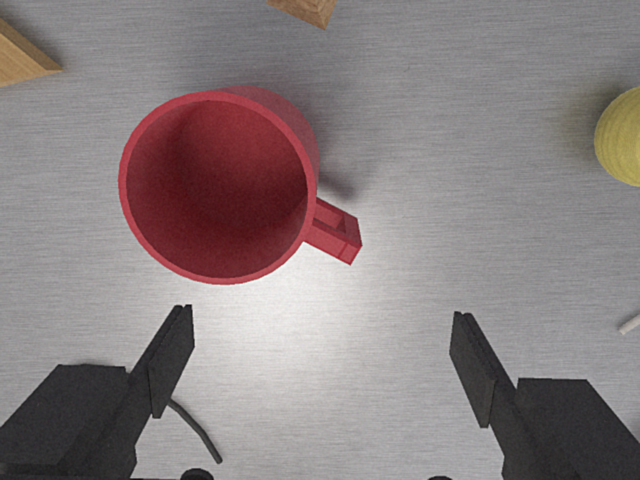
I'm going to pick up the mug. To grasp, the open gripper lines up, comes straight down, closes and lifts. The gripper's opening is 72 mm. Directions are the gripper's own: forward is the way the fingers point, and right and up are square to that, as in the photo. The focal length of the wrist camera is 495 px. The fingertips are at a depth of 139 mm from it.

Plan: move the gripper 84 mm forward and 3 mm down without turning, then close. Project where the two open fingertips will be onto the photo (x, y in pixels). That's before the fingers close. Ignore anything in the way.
(244, 238) and (406, 243)

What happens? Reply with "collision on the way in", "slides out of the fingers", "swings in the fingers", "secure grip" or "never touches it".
never touches it

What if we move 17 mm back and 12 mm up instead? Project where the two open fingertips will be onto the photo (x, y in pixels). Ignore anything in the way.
(173, 314) and (472, 322)

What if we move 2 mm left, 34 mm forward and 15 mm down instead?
(214, 314) and (417, 320)

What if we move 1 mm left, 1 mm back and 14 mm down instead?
(191, 369) and (442, 376)

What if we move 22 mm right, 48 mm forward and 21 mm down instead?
(287, 314) and (474, 319)

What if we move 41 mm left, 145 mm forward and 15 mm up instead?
(185, 169) and (316, 172)

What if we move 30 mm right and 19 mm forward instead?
(302, 298) and (531, 305)

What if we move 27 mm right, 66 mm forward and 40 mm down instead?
(301, 334) and (468, 338)

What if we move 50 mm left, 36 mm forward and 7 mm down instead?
(80, 288) and (283, 293)
